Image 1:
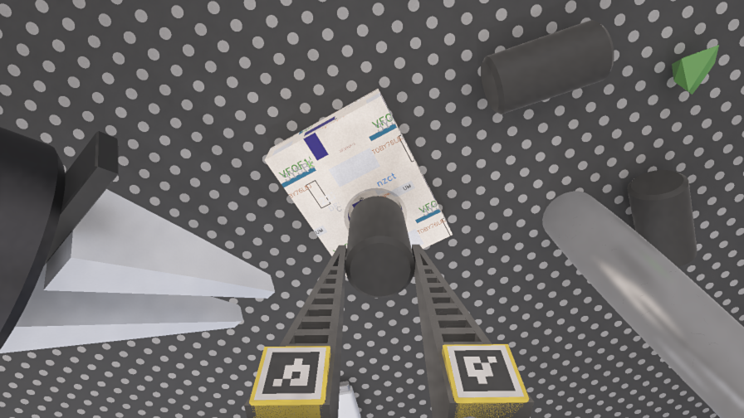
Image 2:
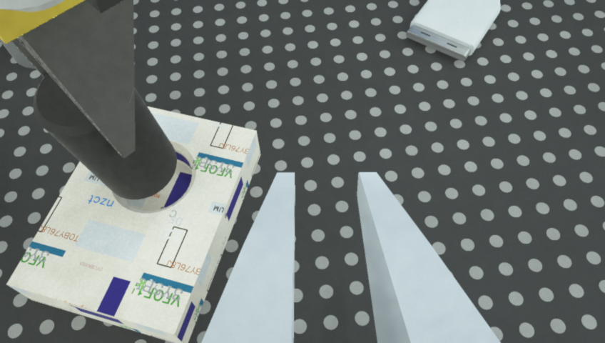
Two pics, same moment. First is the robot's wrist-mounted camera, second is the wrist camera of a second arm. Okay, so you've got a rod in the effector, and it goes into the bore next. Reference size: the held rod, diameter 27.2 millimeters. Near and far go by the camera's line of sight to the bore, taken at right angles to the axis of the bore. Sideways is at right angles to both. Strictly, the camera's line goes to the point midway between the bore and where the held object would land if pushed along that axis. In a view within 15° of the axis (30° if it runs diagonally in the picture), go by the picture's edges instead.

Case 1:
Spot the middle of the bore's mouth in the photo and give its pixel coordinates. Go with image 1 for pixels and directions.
x=375, y=216
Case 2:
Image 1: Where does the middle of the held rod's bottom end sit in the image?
x=377, y=220
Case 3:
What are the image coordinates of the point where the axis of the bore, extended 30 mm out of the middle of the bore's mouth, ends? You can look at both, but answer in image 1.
x=379, y=247
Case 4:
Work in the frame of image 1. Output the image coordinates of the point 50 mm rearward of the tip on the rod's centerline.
x=380, y=269
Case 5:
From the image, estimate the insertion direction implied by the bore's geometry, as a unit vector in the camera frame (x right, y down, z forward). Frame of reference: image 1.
[-0.05, -0.45, 0.89]
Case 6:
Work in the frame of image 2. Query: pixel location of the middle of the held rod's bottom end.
x=142, y=167
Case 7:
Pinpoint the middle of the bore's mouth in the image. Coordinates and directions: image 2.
x=153, y=174
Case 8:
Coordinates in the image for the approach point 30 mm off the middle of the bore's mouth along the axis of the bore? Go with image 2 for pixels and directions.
x=128, y=129
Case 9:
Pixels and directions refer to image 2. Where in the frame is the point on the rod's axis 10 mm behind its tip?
x=132, y=155
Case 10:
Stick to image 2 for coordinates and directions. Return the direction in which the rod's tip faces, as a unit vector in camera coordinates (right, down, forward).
[0.07, 0.42, 0.91]
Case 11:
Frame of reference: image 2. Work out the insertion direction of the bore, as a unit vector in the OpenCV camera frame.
[0.02, 0.51, 0.86]
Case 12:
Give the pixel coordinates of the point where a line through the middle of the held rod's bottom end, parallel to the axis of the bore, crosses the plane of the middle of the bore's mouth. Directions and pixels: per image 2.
x=148, y=178
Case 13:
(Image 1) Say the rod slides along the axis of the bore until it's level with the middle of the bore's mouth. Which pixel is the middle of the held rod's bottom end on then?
x=376, y=213
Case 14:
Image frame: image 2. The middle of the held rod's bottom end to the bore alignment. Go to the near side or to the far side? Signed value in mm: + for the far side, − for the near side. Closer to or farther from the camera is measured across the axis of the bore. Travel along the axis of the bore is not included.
0.3
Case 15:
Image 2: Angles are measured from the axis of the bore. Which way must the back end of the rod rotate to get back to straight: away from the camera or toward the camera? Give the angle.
Away from the camera, 4°
